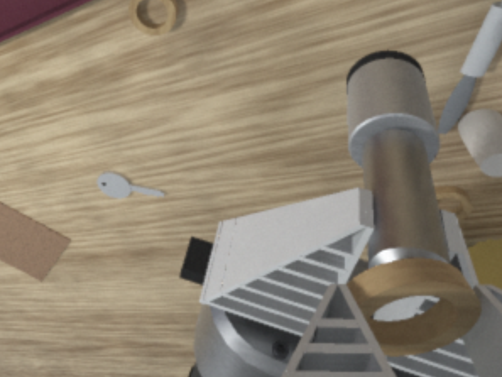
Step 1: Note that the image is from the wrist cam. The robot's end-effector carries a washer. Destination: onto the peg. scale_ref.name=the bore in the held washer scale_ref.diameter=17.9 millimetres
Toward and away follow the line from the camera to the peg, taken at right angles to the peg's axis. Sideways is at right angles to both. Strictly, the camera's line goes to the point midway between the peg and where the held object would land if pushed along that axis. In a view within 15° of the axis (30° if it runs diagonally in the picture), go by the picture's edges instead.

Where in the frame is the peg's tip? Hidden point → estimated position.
(410, 278)

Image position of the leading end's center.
(399, 297)

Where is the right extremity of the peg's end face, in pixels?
(443, 280)

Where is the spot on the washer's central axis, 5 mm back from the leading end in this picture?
(409, 318)

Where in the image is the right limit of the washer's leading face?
(465, 284)

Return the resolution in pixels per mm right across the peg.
5.0

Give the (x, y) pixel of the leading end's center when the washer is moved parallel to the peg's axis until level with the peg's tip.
(396, 272)

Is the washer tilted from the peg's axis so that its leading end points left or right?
Left

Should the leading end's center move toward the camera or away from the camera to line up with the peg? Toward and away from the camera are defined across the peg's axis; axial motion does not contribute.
Away

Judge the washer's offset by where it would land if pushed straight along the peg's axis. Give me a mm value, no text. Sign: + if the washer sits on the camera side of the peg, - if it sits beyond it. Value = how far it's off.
2.2
